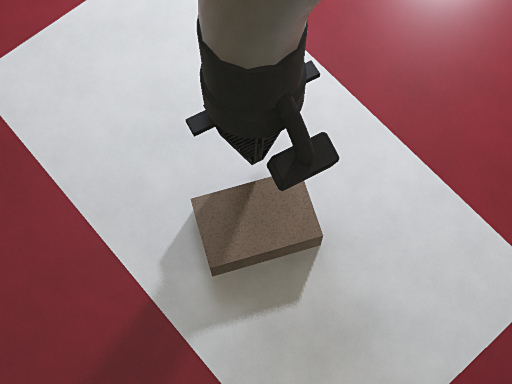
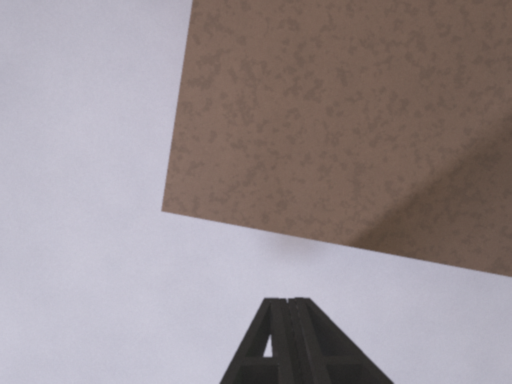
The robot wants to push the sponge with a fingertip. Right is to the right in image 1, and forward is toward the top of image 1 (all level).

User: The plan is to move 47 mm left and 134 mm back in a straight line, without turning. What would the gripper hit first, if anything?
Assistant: The sponge
